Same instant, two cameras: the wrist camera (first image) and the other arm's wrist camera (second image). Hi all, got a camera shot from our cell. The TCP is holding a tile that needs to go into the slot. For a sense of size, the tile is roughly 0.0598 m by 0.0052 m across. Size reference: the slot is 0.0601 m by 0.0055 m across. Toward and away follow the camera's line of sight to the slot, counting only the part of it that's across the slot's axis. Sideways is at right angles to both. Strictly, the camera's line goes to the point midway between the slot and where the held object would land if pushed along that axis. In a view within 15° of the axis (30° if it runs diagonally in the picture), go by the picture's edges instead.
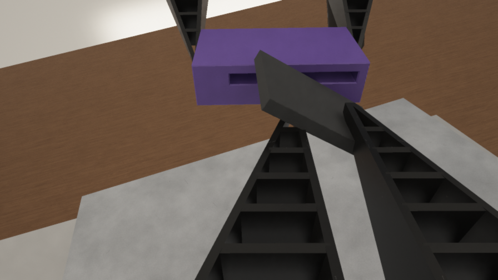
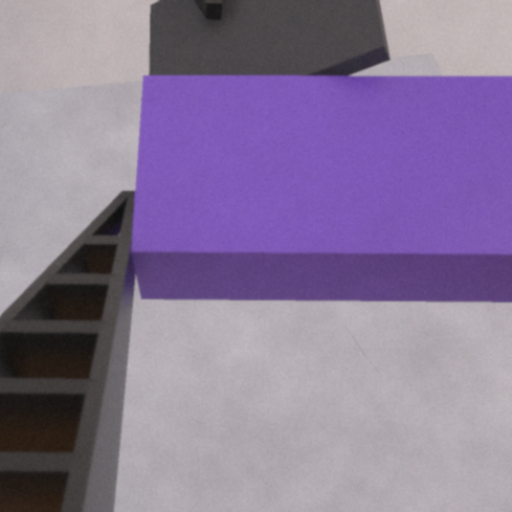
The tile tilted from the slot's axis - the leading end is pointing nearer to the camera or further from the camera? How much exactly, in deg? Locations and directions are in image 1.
Further, 4 degrees
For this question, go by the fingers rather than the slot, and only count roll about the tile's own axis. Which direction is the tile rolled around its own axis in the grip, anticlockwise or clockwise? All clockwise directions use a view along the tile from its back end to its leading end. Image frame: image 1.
Clockwise
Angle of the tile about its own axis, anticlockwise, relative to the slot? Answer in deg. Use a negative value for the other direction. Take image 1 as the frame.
-31
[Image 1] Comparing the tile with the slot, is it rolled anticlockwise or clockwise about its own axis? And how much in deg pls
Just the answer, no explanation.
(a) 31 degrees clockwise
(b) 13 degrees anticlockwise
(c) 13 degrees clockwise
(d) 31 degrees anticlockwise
a
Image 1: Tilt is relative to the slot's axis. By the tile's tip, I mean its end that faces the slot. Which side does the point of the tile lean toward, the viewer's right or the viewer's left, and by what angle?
The viewer's left, 3°
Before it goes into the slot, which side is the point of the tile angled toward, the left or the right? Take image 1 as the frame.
It's angled toward the left.
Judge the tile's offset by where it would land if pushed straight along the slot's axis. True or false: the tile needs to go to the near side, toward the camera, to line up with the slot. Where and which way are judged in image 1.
True
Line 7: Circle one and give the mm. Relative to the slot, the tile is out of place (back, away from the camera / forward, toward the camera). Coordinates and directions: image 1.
Back, away from the camera, 5.2 mm
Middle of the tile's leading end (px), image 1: [311, 84]
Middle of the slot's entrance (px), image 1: [293, 78]
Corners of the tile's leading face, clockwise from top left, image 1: [260, 49], [362, 106], [355, 114], [254, 59]
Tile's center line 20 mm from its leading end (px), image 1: [320, 105]
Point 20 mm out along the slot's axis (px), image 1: [299, 101]
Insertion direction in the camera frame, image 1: [-0.02, -0.64, 0.77]
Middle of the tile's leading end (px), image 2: [258, 102]
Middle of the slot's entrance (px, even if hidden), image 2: [296, 98]
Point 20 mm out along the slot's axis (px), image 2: [290, 36]
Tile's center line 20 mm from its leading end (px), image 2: [254, 36]
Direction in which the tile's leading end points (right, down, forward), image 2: [0.01, 0.92, -0.39]
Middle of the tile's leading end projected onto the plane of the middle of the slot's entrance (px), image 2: [258, 105]
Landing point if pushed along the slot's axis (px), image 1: [310, 83]
